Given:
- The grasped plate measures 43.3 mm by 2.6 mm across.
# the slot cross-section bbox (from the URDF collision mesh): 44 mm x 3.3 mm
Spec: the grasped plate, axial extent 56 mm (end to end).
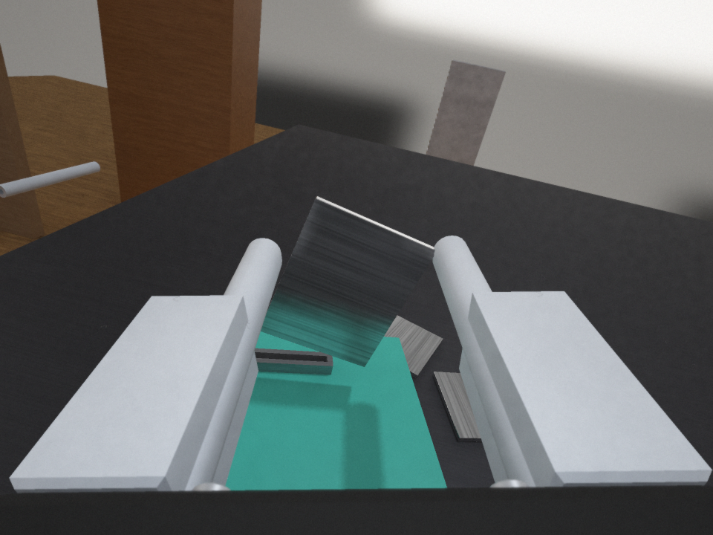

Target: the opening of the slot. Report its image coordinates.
(273, 356)
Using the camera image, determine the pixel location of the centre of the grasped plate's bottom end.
(313, 347)
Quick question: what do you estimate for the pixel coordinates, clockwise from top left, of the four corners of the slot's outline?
(217, 349), (327, 356), (327, 361), (216, 355)
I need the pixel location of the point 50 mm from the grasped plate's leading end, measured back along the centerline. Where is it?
(370, 239)
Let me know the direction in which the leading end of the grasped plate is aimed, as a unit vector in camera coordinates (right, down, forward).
[-0.42, 0.80, 0.43]
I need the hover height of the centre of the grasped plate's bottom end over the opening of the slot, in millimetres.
11.7 mm
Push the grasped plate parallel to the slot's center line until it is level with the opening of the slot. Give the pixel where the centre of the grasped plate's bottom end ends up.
(309, 369)
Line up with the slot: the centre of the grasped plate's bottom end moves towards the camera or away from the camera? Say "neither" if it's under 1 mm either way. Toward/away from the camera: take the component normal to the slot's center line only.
away
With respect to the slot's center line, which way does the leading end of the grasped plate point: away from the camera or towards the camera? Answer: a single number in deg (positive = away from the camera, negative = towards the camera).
-1
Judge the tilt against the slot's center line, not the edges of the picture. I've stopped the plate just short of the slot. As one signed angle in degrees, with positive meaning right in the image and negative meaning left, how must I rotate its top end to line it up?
-14°
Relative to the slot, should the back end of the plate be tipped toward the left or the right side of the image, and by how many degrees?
Toward the left side, 14 degrees
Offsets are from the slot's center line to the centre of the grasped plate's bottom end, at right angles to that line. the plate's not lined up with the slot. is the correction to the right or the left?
to the left
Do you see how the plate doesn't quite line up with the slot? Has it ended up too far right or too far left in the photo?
It's ended up too far right.
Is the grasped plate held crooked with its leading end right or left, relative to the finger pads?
left
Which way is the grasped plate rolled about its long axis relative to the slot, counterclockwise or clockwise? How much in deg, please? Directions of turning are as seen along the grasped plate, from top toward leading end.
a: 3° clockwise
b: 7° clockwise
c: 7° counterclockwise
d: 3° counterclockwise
b
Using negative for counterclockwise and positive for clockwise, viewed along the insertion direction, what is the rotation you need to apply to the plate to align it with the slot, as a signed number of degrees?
-7°
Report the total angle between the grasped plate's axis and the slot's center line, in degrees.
14°
